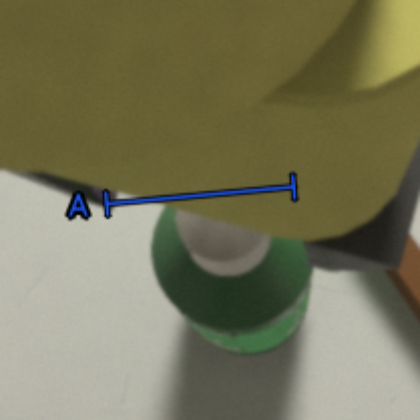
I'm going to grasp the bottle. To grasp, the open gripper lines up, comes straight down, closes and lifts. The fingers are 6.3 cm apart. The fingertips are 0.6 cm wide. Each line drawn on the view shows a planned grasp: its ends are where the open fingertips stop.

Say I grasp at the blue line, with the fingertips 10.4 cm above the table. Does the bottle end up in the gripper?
No
